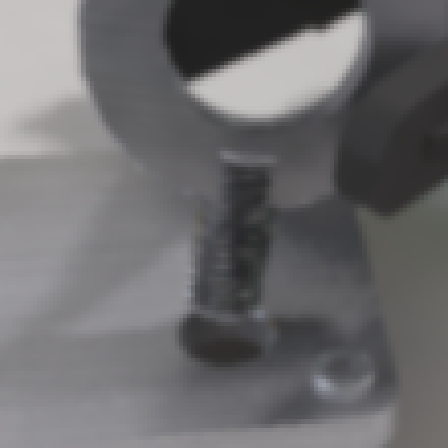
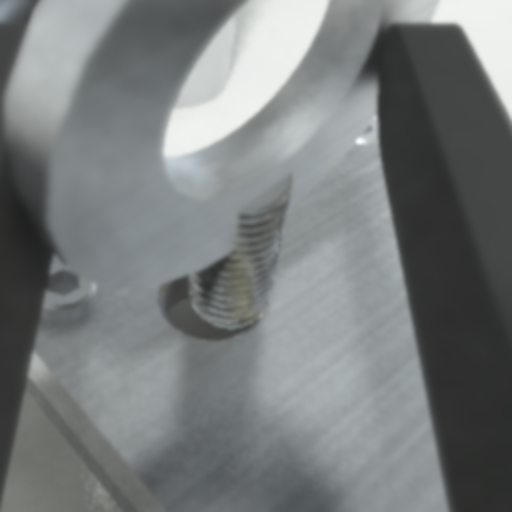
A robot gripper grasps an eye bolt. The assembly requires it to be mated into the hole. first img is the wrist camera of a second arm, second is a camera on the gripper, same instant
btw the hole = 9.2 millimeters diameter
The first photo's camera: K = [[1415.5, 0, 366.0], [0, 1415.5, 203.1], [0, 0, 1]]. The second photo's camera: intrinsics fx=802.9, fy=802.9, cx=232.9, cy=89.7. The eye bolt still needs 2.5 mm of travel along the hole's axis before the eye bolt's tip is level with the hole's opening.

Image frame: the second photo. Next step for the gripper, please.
Tilt the eye bolt's tail end 14 deg farther from the camera, pivoting on its leading end. Shift the eye bolt 2 mm left and 1 mm farther from the camera. Then guide it straight in.
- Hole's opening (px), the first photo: (226, 333)
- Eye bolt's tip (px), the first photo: (222, 302)
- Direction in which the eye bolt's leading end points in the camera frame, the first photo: [-0.18, 0.89, 0.41]
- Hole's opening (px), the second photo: (211, 298)
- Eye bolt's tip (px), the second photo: (229, 291)
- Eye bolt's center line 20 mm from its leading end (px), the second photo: (245, 156)
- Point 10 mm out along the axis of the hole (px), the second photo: (220, 220)
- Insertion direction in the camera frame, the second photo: [-0.10, 0.84, 0.53]
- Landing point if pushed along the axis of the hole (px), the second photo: (226, 310)
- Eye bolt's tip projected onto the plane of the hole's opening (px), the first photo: (223, 320)
